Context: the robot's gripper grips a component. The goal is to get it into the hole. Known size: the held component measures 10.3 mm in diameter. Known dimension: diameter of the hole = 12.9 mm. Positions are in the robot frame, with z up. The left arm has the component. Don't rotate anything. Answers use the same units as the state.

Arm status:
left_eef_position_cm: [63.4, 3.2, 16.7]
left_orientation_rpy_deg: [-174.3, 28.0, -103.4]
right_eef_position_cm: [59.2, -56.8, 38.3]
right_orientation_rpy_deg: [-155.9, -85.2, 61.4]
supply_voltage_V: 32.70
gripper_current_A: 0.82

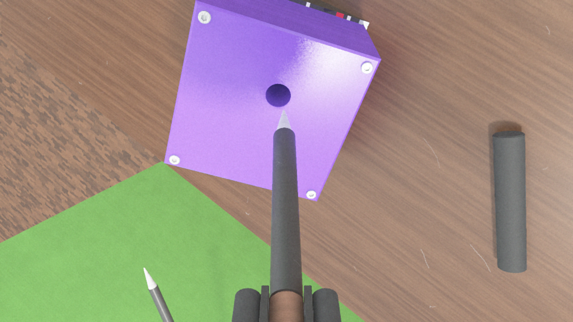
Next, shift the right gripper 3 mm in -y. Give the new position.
[59.2, -57.1, 38.3]
